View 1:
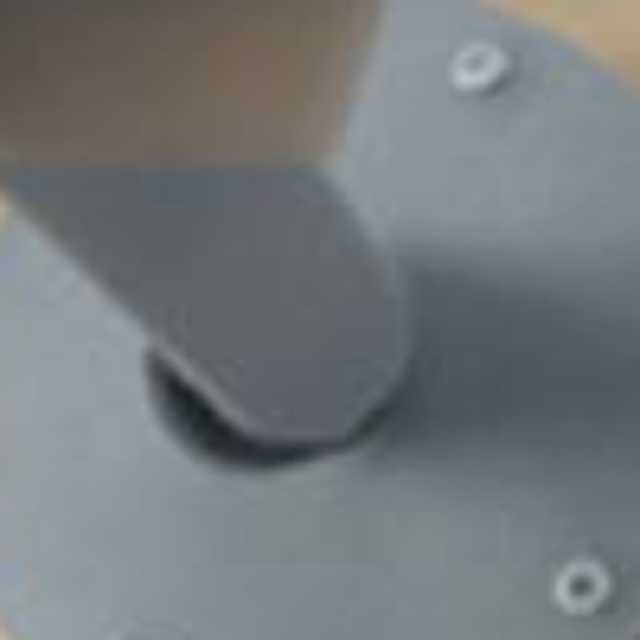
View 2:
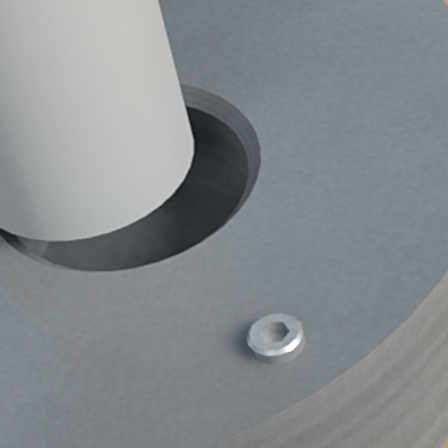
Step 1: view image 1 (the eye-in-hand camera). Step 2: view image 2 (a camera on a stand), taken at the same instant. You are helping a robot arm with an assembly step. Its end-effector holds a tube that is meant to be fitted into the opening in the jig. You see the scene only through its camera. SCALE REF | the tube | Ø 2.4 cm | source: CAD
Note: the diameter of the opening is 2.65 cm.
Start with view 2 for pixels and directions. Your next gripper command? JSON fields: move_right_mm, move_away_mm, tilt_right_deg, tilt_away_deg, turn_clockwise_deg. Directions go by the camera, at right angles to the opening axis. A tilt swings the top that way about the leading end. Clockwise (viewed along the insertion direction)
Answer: {"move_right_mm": 3.9, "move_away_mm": -1.4, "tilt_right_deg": 0, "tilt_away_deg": 0, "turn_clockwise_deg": 0}
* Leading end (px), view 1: (304, 335)
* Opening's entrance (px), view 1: (273, 348)
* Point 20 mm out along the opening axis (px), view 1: (217, 286)
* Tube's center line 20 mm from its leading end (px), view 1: (250, 271)
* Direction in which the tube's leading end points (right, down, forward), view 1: [0.38, 0.46, 0.80]
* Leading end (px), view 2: (82, 161)
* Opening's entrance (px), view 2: (124, 172)
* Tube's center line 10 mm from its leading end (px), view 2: (60, 90)
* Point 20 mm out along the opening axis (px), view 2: (81, 27)
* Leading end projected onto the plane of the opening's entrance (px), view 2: (86, 174)
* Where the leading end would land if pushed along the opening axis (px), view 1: (309, 341)
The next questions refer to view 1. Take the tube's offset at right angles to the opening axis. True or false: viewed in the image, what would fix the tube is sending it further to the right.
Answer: False
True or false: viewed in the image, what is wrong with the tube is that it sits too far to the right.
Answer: True
